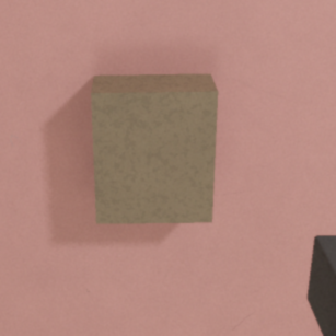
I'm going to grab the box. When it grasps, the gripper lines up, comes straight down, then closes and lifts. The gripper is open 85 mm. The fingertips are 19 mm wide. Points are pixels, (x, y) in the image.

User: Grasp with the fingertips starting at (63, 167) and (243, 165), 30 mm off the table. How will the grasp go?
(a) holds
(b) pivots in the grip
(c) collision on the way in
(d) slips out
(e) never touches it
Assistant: e
